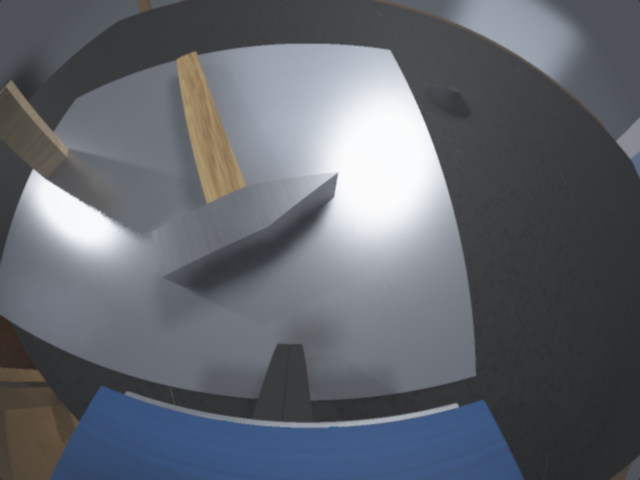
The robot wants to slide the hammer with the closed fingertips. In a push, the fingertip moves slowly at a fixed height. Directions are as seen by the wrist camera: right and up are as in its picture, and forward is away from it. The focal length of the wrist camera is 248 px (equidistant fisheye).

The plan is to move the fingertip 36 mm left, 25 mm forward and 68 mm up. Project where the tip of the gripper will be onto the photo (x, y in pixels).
(233, 218)

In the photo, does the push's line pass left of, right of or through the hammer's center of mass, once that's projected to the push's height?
Through it

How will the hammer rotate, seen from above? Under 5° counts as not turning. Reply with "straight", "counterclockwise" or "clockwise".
straight
